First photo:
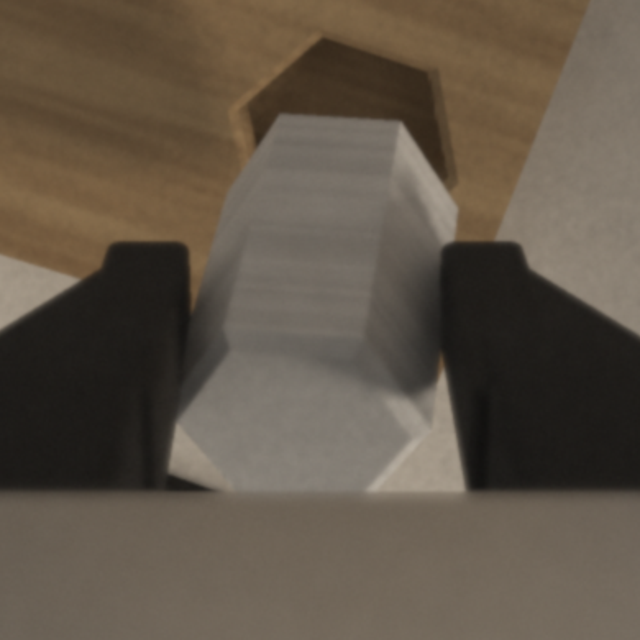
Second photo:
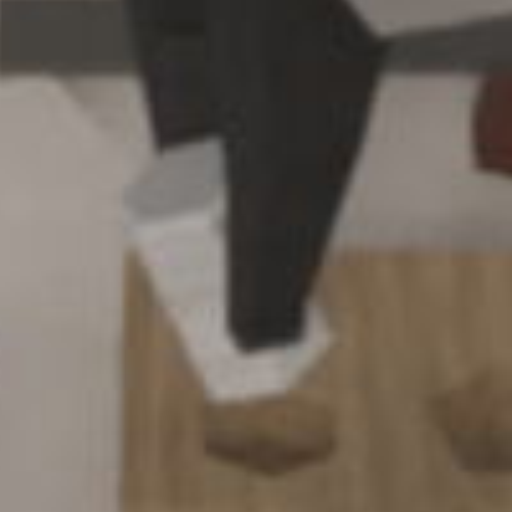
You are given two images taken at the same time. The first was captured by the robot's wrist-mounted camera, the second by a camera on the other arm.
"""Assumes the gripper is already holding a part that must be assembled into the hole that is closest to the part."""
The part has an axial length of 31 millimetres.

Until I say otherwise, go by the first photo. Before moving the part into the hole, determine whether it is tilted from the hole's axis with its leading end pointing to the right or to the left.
Right
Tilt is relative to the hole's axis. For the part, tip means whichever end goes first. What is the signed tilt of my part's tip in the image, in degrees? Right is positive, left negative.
9°
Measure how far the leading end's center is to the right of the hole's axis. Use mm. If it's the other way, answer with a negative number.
-0.3
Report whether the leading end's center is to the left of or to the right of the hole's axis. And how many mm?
Left, 0.3 mm
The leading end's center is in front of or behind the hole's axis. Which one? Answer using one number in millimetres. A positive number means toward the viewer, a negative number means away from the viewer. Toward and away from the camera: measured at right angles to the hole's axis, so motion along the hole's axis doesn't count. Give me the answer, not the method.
-0.8
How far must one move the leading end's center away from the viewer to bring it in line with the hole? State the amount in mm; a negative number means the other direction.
-0.8
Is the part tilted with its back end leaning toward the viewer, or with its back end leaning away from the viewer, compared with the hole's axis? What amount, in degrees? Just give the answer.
Away, 19°
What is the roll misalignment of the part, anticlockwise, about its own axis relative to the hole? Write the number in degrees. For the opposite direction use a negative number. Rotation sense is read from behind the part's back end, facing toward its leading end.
19
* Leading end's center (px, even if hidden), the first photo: (343, 192)
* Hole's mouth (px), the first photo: (344, 146)
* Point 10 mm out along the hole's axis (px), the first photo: (345, 177)
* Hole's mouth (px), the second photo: (268, 424)
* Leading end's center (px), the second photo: (264, 359)
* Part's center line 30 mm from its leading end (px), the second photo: (186, 188)
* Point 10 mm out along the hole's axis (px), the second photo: (269, 371)
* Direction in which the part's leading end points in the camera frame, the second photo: [0.32, 0.62, 0.71]
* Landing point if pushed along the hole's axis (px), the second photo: (263, 424)
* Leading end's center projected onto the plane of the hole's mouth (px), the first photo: (341, 154)
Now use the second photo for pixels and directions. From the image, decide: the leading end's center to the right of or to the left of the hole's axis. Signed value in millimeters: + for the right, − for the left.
-0.9
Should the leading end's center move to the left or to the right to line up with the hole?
Right
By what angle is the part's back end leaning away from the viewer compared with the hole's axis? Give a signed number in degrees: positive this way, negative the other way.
0
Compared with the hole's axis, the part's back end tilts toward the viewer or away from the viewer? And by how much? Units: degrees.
0°
